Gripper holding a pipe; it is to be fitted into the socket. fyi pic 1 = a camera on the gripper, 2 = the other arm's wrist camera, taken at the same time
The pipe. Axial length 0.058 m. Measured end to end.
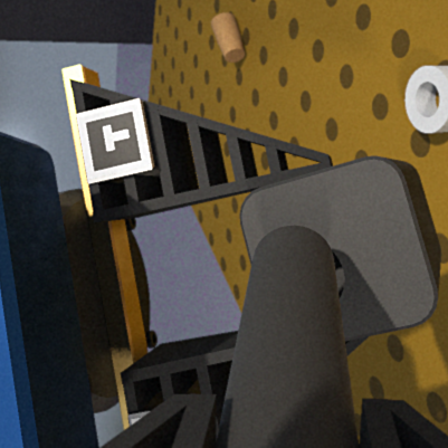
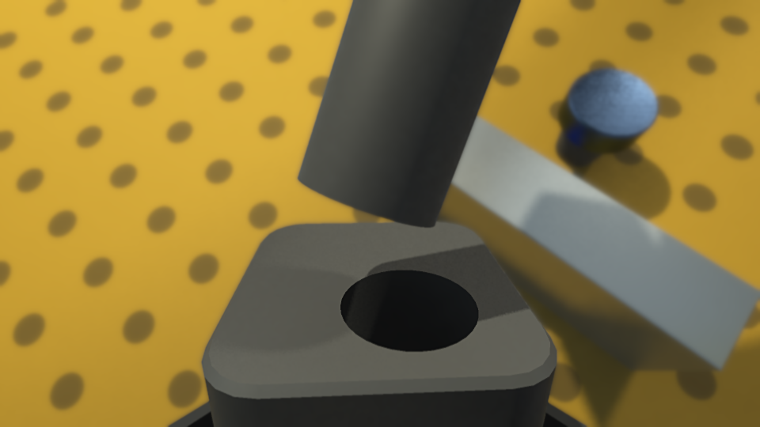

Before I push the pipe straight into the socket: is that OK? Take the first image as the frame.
Not yet. Tilt the pipe's back end 14.6 degrees to the left and 15.9 degrees toward the top of the picture, pivoting on its tip. Move the pipe 5 mm toward the bottom of the picture. Then slide it straight in.
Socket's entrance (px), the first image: [307, 277]
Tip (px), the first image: [293, 263]
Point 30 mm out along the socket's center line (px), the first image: [257, 316]
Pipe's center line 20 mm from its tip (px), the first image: [291, 323]
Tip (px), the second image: [367, 199]
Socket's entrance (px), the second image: [408, 304]
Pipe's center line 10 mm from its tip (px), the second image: [400, 105]
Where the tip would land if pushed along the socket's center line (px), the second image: [367, 296]
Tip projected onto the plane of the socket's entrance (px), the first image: [309, 253]
